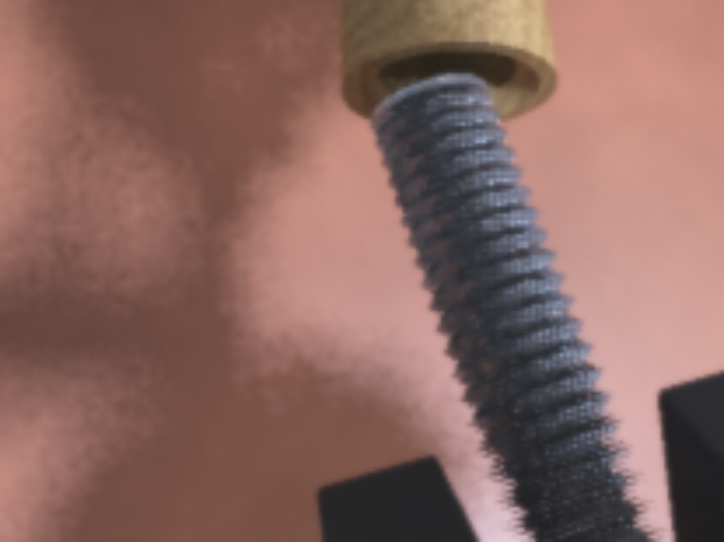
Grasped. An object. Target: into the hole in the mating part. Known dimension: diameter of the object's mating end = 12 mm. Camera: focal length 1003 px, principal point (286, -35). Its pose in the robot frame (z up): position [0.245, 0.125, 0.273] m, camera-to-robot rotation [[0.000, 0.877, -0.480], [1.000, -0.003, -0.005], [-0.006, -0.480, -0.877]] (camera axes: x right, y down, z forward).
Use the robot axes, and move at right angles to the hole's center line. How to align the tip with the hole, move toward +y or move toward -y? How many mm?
2.3 mm +y
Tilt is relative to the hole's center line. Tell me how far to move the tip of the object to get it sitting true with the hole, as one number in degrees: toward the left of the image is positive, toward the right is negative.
-14°
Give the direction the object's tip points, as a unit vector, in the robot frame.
[-0.97, -0.25, -0.07]
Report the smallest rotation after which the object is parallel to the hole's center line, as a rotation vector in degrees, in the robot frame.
[1, 1, -14]
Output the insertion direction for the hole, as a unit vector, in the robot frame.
[-1.00, 0.00, -0.05]
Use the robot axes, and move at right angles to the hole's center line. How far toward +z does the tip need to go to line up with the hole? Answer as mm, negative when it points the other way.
-0.9
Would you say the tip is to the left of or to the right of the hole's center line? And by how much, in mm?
2.1 mm left
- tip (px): (427, 102)
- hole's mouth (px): (448, 90)
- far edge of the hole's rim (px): (450, 117)
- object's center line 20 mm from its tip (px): (504, 312)
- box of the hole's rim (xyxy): [379, 60, 519, 117]
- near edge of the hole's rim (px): (446, 60)
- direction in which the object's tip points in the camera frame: [-0.25, -0.81, 0.53]
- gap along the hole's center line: 1.6 mm
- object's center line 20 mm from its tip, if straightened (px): (444, 321)
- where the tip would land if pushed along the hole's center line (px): (426, 86)
